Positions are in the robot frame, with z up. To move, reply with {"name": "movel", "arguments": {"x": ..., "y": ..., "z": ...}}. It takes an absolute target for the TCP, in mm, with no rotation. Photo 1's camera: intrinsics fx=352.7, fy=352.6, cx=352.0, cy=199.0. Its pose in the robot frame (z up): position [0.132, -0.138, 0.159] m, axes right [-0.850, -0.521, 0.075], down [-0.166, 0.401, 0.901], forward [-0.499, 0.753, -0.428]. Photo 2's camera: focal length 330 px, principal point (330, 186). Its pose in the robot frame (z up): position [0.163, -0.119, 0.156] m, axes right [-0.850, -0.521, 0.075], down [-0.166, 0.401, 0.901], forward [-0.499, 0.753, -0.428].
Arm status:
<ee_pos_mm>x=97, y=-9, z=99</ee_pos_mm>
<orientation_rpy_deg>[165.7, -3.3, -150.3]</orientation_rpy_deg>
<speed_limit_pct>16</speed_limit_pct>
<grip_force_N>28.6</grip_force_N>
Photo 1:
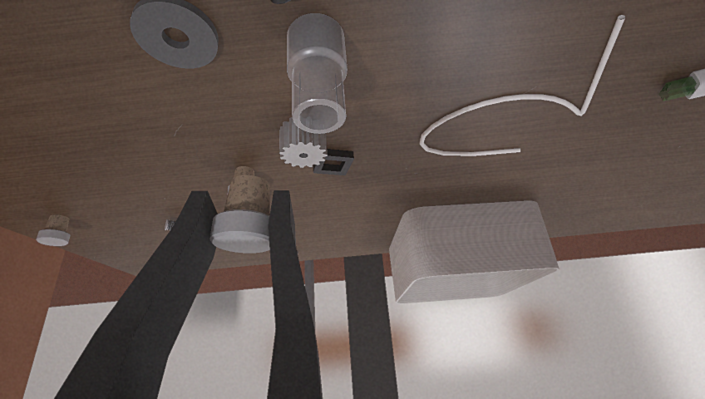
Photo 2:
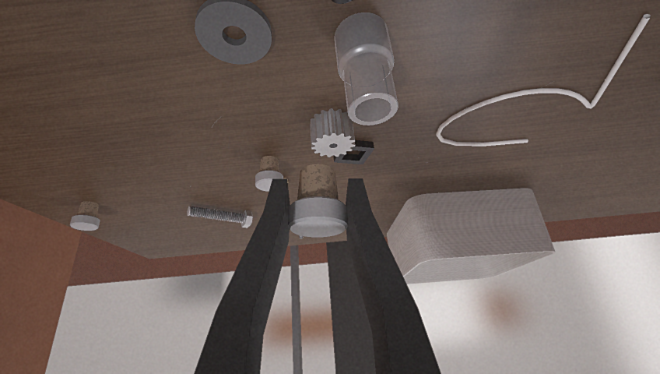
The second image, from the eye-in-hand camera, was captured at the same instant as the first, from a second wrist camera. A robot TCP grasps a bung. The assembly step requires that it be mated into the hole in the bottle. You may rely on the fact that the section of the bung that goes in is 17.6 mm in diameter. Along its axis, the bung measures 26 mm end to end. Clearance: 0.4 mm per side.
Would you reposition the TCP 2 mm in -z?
{"name": "movel", "arguments": {"x": 97, "y": -9, "z": 97}}
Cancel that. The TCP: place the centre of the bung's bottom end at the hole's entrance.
{"name": "movel", "arguments": {"x": 70, "y": -22, "z": 64}}
